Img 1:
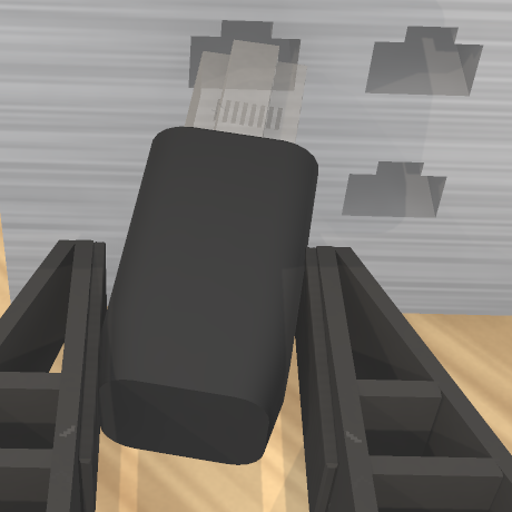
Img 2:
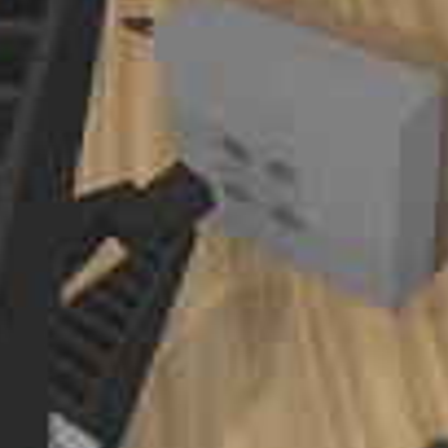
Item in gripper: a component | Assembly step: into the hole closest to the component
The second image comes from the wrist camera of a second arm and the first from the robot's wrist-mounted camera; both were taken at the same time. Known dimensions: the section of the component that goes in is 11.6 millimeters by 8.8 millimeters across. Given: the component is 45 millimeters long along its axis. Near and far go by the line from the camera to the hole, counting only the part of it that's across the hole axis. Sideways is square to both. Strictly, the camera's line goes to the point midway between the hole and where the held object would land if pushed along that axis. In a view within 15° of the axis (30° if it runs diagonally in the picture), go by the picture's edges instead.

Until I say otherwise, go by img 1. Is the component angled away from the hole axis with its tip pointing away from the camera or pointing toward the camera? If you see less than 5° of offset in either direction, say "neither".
neither

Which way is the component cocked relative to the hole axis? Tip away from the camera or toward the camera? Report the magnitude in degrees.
4° toward

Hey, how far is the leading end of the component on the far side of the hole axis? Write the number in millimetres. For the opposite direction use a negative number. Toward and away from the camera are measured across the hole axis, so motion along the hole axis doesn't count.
+0.4

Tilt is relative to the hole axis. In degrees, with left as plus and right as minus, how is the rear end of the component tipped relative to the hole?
+10°

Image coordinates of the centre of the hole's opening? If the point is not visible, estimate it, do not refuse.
(243, 64)

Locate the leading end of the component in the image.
(253, 79)

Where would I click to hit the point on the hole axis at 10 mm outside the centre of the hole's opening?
(246, 121)

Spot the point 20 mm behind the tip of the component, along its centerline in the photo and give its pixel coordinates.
(225, 211)

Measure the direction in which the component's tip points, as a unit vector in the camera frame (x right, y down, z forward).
[0.17, -0.79, 0.59]

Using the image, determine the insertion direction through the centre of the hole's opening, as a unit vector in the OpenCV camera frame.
[0.00, -0.75, 0.66]

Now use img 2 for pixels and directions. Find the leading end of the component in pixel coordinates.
(230, 158)

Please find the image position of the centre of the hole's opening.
(232, 152)

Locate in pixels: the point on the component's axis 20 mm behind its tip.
(184, 192)

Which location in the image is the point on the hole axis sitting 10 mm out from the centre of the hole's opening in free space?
(213, 169)

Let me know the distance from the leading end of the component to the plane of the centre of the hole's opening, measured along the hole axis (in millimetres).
2.4

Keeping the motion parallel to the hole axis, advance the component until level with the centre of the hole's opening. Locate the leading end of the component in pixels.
(235, 154)

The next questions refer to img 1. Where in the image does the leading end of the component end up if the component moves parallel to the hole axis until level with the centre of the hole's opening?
(252, 65)

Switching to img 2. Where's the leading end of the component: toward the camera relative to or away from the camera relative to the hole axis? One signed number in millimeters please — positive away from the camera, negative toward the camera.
-0.4
